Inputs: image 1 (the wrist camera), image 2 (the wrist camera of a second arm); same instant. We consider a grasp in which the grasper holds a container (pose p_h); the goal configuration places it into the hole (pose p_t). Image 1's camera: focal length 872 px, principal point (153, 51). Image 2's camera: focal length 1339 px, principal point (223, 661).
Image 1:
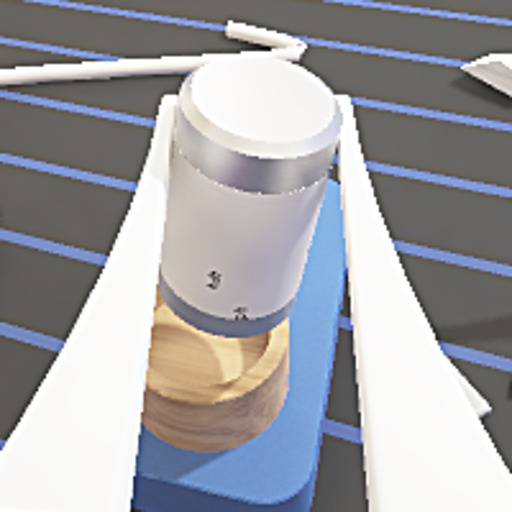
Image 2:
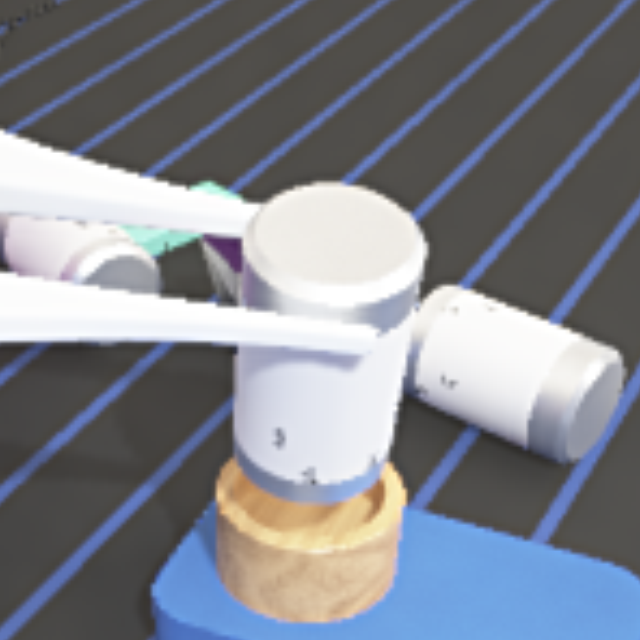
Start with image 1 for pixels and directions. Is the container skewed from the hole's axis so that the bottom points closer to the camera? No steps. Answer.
yes

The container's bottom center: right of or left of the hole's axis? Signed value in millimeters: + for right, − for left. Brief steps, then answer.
Bottom at (224, 285), hole at (202, 323)
Gap along the axis ≈ 13.5 mm
Pushed straight in, it lands at (227, 322)
Its miss has a component of 24.9 px right
Scale that way ≈ 4.3 px/mm
Offset = 24.9 / 4.3 = 5.8 mm
So: 5.8

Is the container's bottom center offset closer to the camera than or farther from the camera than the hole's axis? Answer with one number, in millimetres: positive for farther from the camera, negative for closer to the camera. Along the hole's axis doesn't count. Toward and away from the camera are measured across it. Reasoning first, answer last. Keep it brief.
Image 1: bottom at (224, 285), hole at (202, 323)
Image 2: bottom at (309, 452), hole at (309, 489)
Let g be the gap along the axis, d the offset away from image 1's camera, and s the offset to the right in image 1
s ≈ 5.8 mm
In image 1 it looks 7.6 mm out along the axis: 0.59 g + 0.81 d - 0.02 s = 7.6
In image 2 it looks 7.2 mm out along the axis: 0.8 g - 0.03 d - 0.61 s = 7.2
Solving: g = 13.4 mm, d = -0.2 mm
So: -0.2
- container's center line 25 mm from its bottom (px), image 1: (241, 204)
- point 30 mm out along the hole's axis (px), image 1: (194, 236)
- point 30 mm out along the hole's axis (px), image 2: (317, 366)
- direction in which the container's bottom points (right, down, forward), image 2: [-0.03, 0.57, 0.82]
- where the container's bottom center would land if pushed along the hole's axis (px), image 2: (306, 505)

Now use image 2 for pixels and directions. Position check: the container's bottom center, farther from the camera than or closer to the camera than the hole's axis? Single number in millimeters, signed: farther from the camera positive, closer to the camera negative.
-5.8

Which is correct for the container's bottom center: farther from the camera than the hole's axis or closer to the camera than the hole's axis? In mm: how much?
5.8 mm closer
